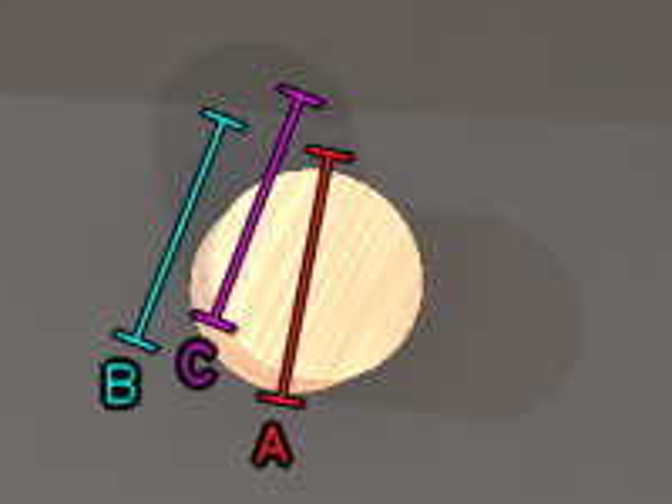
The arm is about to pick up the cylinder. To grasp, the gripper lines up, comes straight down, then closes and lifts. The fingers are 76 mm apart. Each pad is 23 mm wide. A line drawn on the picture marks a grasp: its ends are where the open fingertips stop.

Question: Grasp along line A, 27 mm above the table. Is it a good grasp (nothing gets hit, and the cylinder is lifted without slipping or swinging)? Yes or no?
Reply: Yes
